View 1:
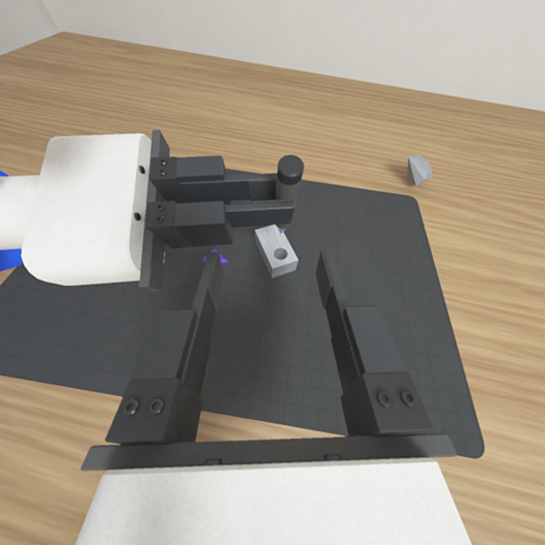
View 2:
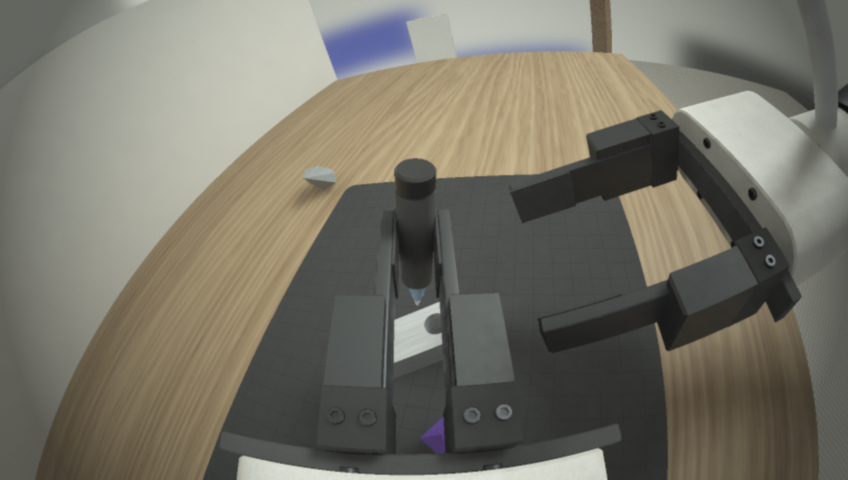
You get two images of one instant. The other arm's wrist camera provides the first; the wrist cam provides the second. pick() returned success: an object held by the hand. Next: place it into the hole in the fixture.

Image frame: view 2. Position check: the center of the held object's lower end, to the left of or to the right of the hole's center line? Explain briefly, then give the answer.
Bottom at [417, 304], hole at [436, 323]
Gap along the axis ≈ 27.1 mm
Pushed straight in, it lands at [427, 326]
Its miss has a component of 8.9 px to the left
Scale that way ≈ 1.56 px/mm
Offset = 8.9 / 1.56 = 5.7 mm
Answer: Left
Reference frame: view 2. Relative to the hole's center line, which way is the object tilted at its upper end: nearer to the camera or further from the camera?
Nearer
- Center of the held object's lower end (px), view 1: [280, 234]
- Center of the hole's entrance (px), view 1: [280, 253]
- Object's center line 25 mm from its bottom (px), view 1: [282, 221]
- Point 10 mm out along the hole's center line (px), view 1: [281, 248]
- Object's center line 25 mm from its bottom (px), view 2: [416, 278]
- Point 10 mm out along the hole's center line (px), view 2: [432, 315]
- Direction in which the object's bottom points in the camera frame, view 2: [-0.01, 0.69, 0.73]
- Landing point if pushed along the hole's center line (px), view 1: [278, 249]
